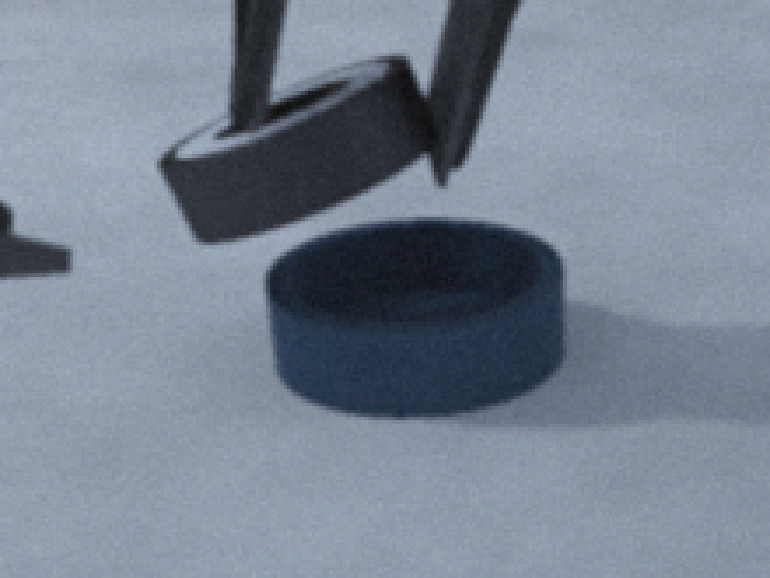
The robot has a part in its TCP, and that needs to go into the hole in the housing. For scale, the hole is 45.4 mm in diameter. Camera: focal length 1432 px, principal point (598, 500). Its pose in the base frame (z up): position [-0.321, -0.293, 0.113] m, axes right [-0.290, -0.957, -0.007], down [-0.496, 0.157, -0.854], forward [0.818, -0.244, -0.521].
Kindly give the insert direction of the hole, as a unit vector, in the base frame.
[0.00, 0.00, -1.00]
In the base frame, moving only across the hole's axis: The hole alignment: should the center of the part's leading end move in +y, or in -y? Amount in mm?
15 mm -y
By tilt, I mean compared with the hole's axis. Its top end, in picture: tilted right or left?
left
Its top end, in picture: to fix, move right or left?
right
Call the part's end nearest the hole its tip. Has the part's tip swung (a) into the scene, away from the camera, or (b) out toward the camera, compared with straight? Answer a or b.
b
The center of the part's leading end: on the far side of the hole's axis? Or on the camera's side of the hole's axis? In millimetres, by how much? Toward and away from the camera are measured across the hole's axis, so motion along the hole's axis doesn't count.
2 mm to the camera's side
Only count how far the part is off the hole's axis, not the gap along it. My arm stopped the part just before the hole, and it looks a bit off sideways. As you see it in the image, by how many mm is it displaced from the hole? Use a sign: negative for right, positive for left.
+15 mm
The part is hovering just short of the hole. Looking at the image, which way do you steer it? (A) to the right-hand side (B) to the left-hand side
A
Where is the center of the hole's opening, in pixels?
(415, 270)
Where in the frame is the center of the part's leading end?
(317, 184)
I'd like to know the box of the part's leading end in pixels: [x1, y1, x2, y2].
[195, 129, 440, 244]
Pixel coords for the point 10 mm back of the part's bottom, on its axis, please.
(292, 128)
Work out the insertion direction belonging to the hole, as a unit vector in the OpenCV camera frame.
[0.01, 0.85, 0.52]
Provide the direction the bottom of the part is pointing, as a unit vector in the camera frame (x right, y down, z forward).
[0.34, 0.83, 0.44]
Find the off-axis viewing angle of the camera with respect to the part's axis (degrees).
79
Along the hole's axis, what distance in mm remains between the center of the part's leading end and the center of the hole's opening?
17 mm
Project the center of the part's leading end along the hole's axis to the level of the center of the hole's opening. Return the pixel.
(328, 280)
